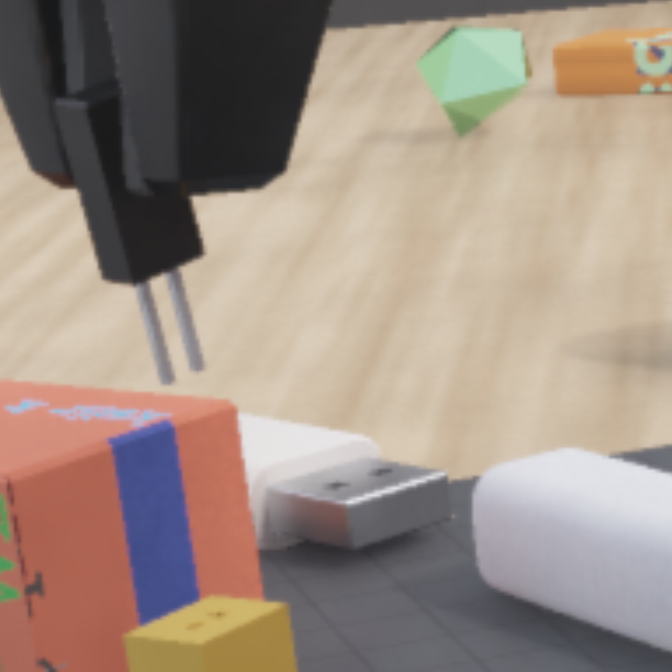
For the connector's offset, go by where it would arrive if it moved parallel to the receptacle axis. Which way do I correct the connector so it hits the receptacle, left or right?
left
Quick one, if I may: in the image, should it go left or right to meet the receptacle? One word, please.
left
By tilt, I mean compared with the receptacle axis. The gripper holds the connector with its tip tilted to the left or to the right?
The tip is tilted to the right.
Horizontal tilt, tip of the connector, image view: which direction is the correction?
Left
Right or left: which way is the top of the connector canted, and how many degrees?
Left, 7 degrees
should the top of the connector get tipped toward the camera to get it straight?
no
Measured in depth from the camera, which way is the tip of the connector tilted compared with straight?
Away from the camera
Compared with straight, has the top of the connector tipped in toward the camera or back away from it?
It has tipped 6 degrees in toward the camera.
